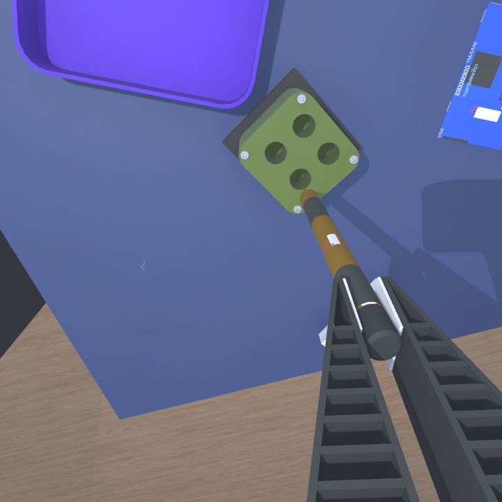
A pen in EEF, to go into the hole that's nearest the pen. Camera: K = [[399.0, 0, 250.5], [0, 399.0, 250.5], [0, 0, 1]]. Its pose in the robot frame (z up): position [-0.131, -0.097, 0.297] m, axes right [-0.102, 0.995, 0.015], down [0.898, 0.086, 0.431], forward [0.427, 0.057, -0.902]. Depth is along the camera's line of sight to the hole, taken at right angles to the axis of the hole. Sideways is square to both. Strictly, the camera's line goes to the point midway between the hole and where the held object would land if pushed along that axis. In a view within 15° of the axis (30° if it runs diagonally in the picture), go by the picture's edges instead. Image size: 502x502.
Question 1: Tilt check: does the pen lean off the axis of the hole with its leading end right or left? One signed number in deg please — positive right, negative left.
-0.7

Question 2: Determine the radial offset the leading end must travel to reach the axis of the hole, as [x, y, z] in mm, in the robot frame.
[1.1, 1.3, 0.0]

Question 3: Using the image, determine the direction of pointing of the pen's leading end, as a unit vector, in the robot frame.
[0.01, -0.01, -1.00]

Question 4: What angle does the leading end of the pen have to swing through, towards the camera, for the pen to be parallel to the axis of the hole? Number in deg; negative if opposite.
0.3

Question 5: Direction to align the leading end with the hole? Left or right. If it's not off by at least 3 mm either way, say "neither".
neither

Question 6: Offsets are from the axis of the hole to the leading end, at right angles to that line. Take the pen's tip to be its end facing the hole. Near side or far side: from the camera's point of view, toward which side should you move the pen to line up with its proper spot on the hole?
Far side

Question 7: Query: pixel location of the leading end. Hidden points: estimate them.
(304, 190)

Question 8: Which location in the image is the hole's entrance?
(300, 179)

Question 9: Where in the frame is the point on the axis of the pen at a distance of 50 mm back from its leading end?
(320, 220)

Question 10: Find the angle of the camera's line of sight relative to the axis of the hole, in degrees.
17.2°

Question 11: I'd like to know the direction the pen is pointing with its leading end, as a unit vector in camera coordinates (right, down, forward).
[-0.02, -0.42, 0.91]

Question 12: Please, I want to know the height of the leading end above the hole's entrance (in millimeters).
27.5 mm

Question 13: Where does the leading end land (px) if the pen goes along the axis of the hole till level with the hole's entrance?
(298, 177)
